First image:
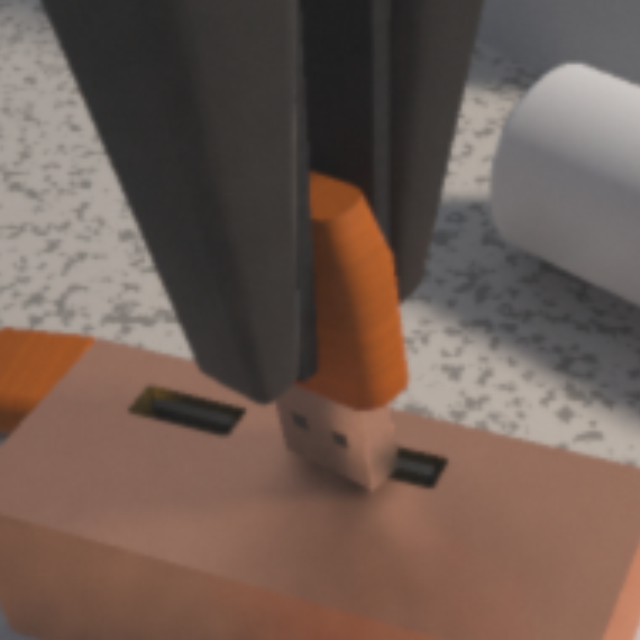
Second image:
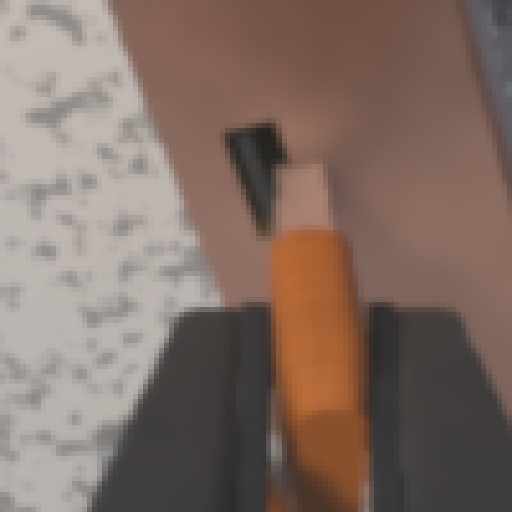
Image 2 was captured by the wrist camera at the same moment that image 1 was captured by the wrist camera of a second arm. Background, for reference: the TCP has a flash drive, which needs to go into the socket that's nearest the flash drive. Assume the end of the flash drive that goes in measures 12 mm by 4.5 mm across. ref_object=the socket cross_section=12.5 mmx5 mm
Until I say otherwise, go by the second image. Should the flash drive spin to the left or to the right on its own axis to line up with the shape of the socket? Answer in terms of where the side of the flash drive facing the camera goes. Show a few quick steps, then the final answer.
Across its leading end, its midline runs from (272, 217) to (322, 214)
Matched to the socket, that would run from (273, 221) to (321, 209)
So it's rolled about 15° to the right
Final answer: left
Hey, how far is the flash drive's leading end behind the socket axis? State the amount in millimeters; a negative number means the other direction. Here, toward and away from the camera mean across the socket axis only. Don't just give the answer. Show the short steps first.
The second image: leading end at (297, 215), socket at (267, 180)
The first image: leading end at (342, 457), socket at (386, 460)
Let g be the gap along the axis, d the offset away from the second image's camera, and s the offset to the right in the second image
s ≈ 2.6 mm
In the second image it looks 3.3 mm out along the axis: 0.6 g + 0.8 d - 0.01 s = 3.3
In the first image it looks -4.5 mm across the axis (right is positive): -0.78 d - 0.63 s = -4.5
Solving: g = 0.7 mm, d = 3.7 mm
Final answer: 3.7
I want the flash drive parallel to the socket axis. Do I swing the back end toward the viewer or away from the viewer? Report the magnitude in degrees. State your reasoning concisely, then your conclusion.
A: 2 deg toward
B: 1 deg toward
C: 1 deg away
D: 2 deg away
If it were straight, the flash drive would be seen about 38° from end-on
It's seen about 40° from end-on
Its back end leans 40 - 38 = 2° away from the viewer, so its leading end points toward the viewer
Final answer: A
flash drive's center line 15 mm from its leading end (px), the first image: (319, 343)
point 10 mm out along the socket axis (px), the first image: (380, 386)
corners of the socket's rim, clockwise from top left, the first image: (341, 431), (450, 458), (433, 490), (322, 462)
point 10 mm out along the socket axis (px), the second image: (270, 250)
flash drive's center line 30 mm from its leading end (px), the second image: (329, 454)
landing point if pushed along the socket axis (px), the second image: (297, 212)
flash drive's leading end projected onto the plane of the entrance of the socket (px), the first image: (342, 461)
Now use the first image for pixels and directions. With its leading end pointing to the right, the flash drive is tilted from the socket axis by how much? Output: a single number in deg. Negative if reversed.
4
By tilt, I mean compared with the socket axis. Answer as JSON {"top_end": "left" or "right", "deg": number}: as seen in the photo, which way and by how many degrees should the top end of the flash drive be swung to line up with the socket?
{"top_end": "right", "deg": 4}
